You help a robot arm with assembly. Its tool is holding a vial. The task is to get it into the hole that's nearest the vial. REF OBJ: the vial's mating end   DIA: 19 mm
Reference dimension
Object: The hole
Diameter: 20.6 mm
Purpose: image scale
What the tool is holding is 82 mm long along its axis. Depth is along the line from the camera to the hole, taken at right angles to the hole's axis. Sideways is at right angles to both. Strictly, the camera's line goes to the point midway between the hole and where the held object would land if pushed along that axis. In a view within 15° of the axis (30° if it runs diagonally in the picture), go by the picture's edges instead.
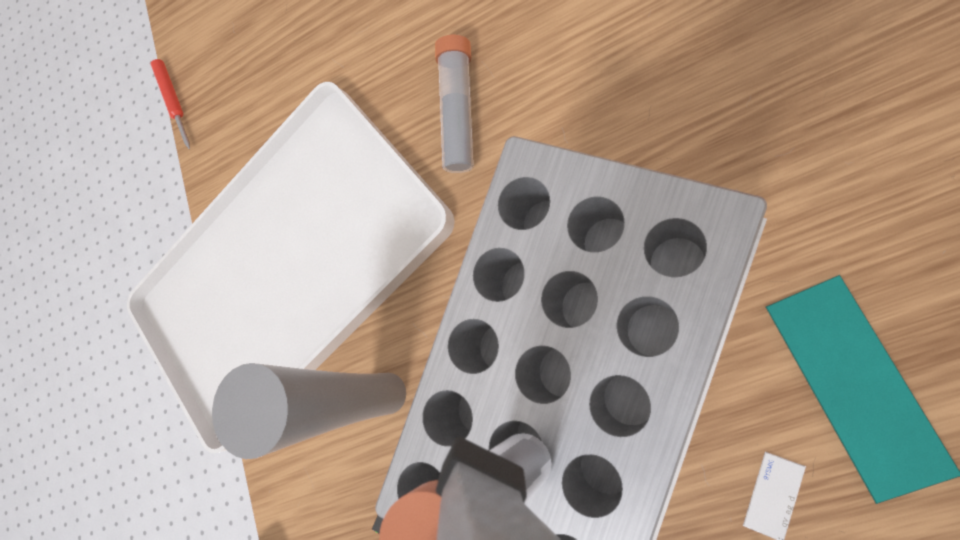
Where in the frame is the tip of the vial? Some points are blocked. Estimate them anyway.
(525, 460)
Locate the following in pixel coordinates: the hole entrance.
(515, 450)
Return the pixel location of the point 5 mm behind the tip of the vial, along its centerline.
(521, 464)
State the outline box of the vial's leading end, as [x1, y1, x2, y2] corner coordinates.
[502, 435, 549, 486]
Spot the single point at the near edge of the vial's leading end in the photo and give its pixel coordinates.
(545, 449)
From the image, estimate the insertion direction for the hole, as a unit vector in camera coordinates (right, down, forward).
[0.34, 0.14, 0.93]
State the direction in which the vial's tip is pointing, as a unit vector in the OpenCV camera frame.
[0.33, 0.09, 0.94]
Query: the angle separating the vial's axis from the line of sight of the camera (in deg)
20°
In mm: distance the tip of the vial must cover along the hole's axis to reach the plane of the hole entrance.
2 mm
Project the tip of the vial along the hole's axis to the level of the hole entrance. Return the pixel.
(526, 459)
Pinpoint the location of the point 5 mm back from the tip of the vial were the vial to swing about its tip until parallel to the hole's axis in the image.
(521, 463)
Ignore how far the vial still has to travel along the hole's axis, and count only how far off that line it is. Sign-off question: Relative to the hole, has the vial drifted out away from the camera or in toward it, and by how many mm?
In toward the camera, 2 mm
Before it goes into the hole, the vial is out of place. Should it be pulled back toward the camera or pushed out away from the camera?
Pushed out
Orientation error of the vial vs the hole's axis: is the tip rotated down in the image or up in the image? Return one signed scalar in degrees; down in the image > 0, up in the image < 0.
-3
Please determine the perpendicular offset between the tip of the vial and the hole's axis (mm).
5 mm
